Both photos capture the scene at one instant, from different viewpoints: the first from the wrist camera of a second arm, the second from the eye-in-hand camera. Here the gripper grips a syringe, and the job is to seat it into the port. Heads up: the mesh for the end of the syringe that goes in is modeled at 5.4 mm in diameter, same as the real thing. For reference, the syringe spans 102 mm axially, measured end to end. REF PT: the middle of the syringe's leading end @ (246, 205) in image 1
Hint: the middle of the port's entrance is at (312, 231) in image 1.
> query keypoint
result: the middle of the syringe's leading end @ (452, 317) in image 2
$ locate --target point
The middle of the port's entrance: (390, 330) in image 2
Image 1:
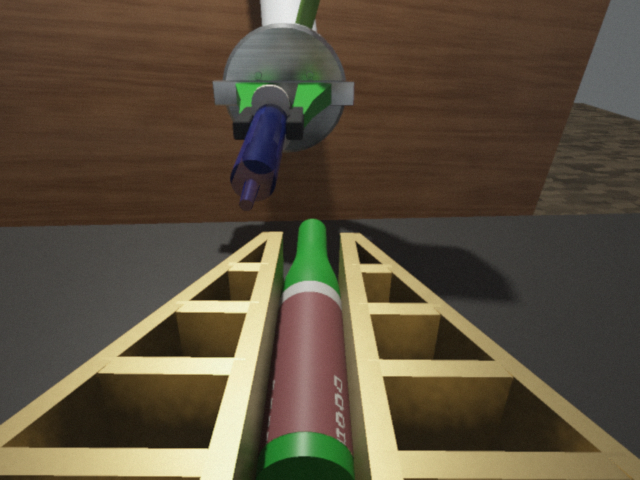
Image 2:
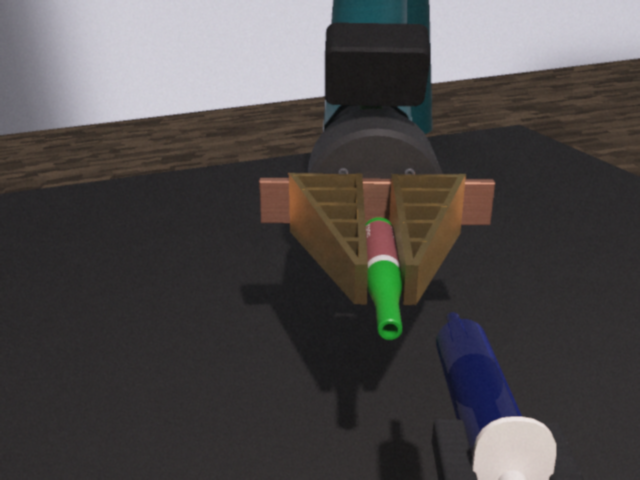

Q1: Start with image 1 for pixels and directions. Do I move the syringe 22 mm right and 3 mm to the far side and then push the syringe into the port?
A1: Not yet. Tilt the syringe's back end 6 degrees to the far side, pivoting on its tip. Then make that move, and guide it straight in.
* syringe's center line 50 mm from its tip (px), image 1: (263, 147)
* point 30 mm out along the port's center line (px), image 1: (313, 196)
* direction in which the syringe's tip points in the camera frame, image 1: [0.00, 0.55, -0.84]
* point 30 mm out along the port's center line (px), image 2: (396, 381)
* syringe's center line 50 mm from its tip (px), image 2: (480, 395)
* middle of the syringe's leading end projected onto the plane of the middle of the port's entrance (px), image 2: (451, 313)
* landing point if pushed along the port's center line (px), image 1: (244, 208)
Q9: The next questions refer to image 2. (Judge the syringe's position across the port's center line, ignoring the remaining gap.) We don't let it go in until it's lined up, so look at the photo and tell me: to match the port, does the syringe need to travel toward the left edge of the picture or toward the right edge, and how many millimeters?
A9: Toward the left edge, 23 mm
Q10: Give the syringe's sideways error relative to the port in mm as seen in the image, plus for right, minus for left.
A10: +23 mm
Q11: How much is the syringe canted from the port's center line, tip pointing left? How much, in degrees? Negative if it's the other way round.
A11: +1
